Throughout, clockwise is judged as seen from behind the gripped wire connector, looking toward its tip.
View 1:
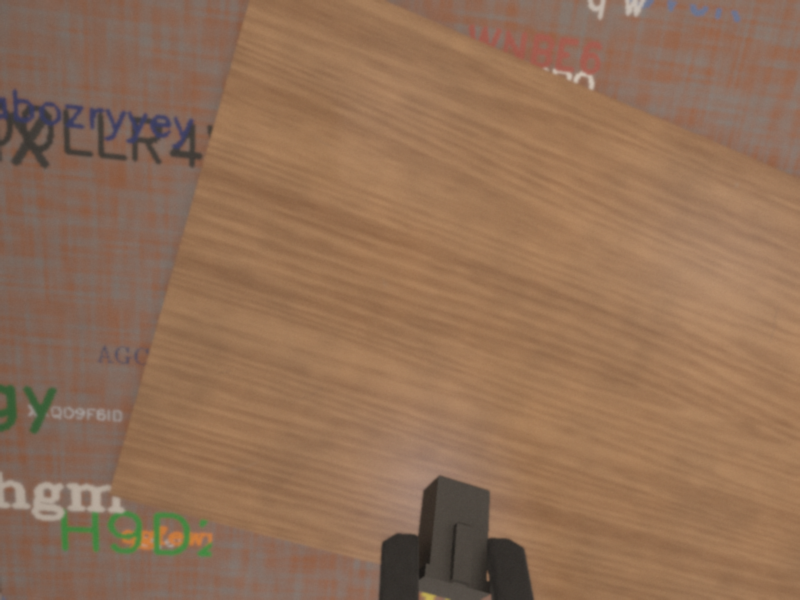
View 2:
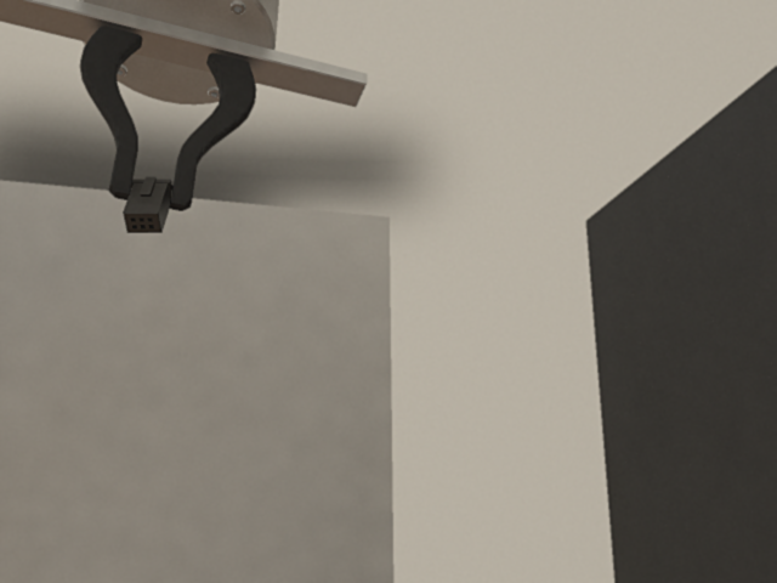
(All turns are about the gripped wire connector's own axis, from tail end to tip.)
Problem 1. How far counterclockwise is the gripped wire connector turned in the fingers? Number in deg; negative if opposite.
-19
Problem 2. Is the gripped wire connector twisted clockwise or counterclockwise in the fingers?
clockwise
